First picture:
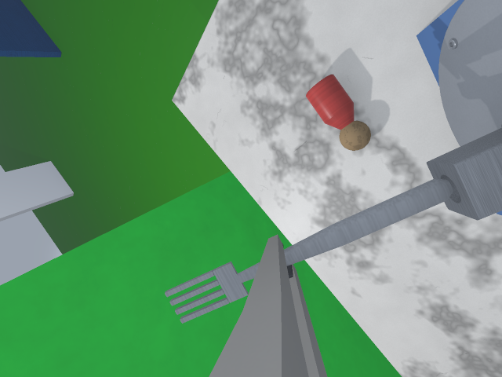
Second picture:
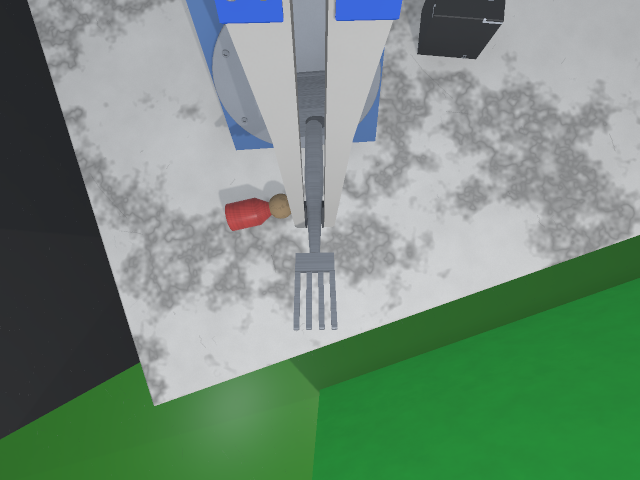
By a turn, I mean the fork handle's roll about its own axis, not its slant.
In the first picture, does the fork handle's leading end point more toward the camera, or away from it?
Away
